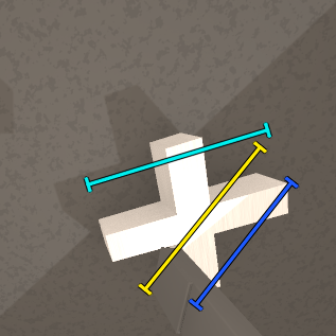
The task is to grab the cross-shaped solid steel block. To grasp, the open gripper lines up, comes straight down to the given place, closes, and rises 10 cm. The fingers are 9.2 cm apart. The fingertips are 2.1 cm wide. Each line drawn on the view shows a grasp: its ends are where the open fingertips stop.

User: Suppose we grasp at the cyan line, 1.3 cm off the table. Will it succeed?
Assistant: Yes.
